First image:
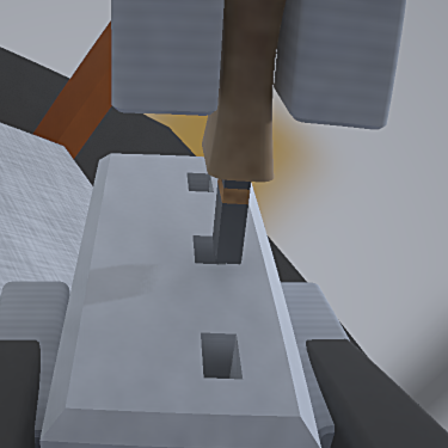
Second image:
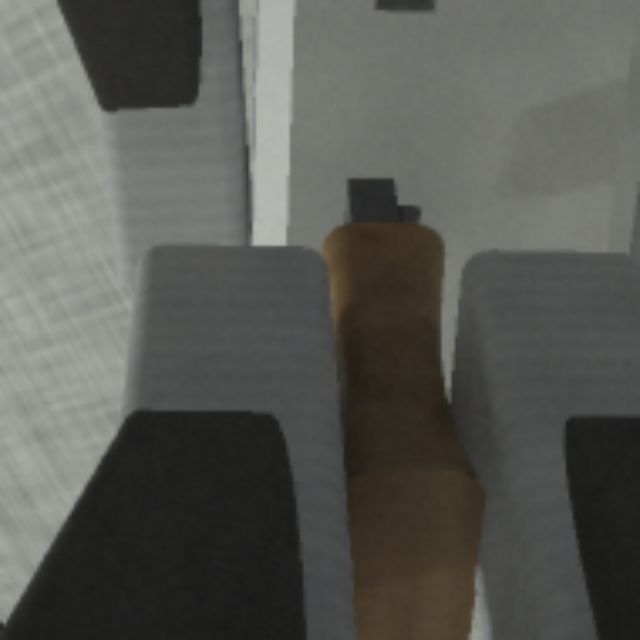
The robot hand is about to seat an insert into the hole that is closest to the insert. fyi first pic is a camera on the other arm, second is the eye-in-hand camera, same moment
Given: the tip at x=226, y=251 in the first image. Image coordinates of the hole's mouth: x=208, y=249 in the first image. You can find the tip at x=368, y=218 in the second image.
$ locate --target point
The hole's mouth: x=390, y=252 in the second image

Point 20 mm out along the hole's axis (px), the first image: x=222, y=77
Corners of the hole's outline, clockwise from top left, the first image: x=192, y=235, x=221, y=236, x=225, y=264, x=195, y=263
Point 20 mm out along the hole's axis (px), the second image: x=417, y=448
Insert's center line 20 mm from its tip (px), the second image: x=389, y=426
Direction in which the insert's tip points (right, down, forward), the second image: [0.01, -0.55, 0.83]
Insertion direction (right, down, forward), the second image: [0.00, -0.53, 0.85]
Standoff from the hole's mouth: 1.7 mm
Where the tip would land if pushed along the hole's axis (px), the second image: x=366, y=204
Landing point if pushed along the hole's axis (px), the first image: x=224, y=264
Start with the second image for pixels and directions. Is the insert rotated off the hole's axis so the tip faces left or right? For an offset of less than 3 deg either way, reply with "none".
none
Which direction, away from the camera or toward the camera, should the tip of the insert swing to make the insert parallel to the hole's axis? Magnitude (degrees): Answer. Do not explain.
2 deg away
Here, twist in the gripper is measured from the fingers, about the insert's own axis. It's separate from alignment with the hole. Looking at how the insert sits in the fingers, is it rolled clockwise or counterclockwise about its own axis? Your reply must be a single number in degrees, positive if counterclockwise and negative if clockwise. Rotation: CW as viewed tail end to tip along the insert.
0
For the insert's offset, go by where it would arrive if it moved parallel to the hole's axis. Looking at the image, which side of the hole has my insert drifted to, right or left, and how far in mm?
Left, 1.0 mm
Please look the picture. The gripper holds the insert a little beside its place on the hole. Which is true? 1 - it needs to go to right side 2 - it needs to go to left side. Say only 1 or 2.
1
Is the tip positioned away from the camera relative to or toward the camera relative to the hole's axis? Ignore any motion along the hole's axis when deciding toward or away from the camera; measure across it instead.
Toward
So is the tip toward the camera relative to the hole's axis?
Yes
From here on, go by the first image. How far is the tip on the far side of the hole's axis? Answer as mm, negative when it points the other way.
-2.9
